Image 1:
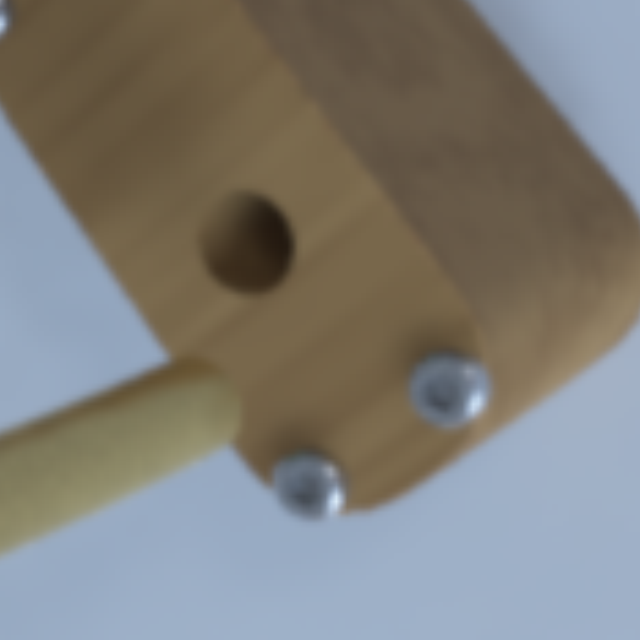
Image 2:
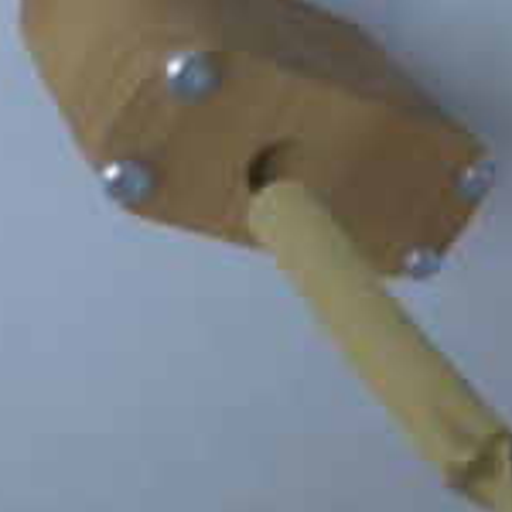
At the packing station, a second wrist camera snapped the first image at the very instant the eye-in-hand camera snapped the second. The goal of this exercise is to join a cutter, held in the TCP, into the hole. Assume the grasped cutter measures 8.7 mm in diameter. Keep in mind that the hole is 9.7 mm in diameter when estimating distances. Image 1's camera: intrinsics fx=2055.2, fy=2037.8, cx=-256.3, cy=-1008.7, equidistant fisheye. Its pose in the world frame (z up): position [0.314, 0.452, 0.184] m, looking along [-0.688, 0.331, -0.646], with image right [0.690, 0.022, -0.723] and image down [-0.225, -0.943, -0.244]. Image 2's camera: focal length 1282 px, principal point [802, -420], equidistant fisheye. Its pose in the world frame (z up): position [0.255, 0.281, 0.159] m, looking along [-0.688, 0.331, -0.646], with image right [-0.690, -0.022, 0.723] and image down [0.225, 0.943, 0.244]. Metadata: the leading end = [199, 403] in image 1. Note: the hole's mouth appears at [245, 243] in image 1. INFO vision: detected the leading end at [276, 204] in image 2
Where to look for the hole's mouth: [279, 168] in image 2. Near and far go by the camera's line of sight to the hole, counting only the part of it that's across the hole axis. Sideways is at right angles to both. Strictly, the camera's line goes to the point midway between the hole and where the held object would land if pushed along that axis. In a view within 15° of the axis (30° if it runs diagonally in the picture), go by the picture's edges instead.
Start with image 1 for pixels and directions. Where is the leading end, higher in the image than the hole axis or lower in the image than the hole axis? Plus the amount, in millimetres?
11.1 mm lower
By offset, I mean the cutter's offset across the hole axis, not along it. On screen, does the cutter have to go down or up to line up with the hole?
Up
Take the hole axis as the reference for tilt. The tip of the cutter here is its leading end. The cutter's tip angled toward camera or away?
away
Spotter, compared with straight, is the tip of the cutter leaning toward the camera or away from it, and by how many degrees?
Away from the camera, 2°
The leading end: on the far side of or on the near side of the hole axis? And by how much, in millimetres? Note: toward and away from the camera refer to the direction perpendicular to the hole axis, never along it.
0.2 mm to the near side
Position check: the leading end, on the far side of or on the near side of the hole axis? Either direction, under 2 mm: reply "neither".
neither
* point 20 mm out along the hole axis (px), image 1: [102, 299]
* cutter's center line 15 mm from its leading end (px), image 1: [85, 456]
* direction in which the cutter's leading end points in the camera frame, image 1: [0.70, 0.26, 0.66]
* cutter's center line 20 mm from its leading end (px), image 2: [359, 313]
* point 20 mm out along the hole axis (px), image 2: [355, 260]
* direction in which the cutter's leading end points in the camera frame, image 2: [-0.70, -0.26, 0.66]
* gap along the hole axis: 14.8 mm
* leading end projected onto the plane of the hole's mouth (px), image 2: [224, 134]
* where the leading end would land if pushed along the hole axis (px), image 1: [300, 353]
